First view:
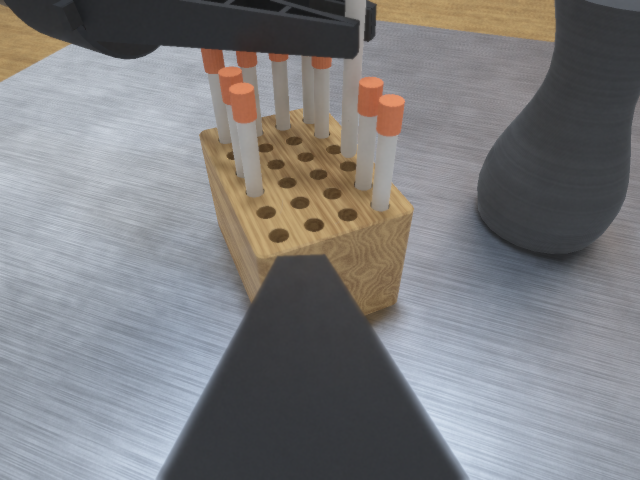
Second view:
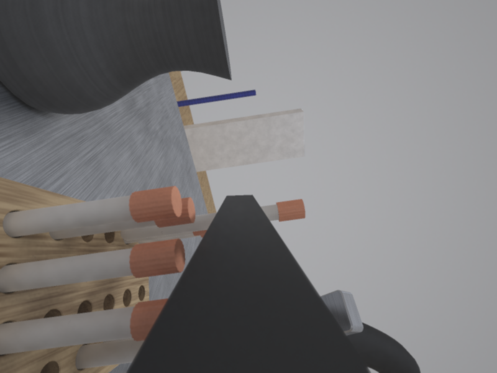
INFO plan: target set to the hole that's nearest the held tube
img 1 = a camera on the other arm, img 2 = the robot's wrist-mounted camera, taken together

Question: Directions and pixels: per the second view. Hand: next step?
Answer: It's lined up and straight, so push it straight in.

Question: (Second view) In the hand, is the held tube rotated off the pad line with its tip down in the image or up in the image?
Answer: Down

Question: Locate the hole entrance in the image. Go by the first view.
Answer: [348, 166]

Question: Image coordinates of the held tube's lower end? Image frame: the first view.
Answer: [348, 156]

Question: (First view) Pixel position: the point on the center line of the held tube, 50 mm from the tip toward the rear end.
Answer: [353, 59]

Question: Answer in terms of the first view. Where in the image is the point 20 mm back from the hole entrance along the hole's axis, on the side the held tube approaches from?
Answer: [349, 131]

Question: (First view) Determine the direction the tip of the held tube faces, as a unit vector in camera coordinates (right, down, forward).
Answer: [0.00, 0.71, 0.71]

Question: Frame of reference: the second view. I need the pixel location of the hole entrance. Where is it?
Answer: [110, 234]

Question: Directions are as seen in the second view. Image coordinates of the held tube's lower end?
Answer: [121, 233]

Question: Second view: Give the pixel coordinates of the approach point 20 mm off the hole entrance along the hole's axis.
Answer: [147, 229]

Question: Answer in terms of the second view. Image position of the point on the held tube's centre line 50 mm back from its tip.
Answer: [216, 220]

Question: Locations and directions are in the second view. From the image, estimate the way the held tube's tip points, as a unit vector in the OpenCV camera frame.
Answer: [-0.99, 0.14, 0.02]

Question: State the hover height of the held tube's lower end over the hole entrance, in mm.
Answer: 5.9 mm

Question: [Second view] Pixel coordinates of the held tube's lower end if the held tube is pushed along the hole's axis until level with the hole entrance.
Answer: [110, 235]

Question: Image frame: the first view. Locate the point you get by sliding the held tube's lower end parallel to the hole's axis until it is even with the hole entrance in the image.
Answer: [347, 166]

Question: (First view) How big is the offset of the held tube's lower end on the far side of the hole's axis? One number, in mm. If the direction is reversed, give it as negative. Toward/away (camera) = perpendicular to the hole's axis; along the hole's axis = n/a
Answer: -0.3
